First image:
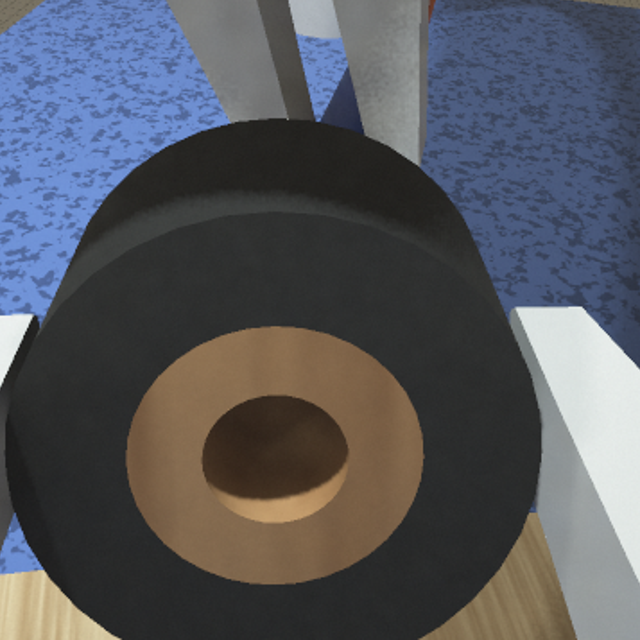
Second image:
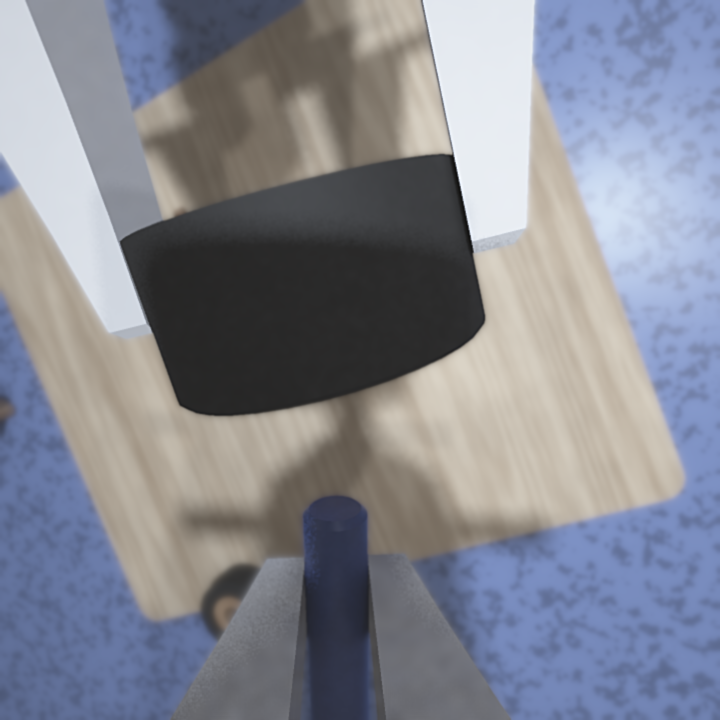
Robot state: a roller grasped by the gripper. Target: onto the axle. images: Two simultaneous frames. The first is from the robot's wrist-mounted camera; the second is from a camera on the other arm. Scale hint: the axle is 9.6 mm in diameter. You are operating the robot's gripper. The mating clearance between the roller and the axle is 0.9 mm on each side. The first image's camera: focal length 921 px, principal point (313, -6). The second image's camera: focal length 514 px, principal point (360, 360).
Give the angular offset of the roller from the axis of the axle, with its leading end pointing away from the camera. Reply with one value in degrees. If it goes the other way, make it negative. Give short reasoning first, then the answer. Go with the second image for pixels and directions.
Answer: If it were straight, the roller would be seen about 78° from end-on
It's seen about 78° from end-on
Its rear end leans 78 - 78 = 0°
Answer: 0
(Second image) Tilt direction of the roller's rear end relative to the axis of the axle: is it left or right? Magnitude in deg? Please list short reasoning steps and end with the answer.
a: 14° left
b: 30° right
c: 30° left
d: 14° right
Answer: Leading end at (332, 355)
20 mm back along its center line: (291, 206)
If it were straight, that would be at (329, 201)
The difference has a component of 38.1 px left
At about 7.91 px/mm, that's 38.1 / 7.91 = 4.8 mm
Its rear end leans asin(4.8 / 20) = 14° that way, so its leading end points right
Answer: a
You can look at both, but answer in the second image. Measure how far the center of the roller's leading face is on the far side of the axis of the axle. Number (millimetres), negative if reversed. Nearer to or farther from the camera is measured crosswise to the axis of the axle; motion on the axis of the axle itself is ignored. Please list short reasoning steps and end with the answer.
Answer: The second image: leading end at (332, 355), axle at (335, 507)
The first image: leading end at (277, 314), axle at (323, 202)
Let g be the gap along the axis, d the offset away from the second image's camera, and s the offset to the right in the second image
s ≈ 0.2 mm
In the second image it looks 19.8 mm out along the axis: 0.88 g + 0.48 d = 19.8
In the first image it looks 0.0 mm across the axis (right is positive): 0.55 d - 0.84 s = 0.0
Solving: g = 22.3 mm, d = 0.3 mm
Answer: +0.3
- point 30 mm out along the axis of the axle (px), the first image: (258, 360)
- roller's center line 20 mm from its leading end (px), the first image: (275, 456)
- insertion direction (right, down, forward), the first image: [0.21, -0.27, 0.94]
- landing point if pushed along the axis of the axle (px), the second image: (336, 506)
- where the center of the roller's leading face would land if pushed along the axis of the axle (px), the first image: (322, 204)
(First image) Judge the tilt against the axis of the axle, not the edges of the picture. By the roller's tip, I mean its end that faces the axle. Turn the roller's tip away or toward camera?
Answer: toward
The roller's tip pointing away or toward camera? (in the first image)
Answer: away
